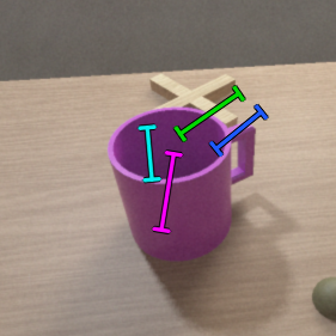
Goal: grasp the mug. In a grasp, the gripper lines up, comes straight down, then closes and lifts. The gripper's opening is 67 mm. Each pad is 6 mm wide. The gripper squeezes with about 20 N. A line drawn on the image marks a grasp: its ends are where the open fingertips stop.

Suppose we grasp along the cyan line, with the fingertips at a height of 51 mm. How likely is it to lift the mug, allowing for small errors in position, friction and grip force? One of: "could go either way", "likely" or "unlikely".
likely
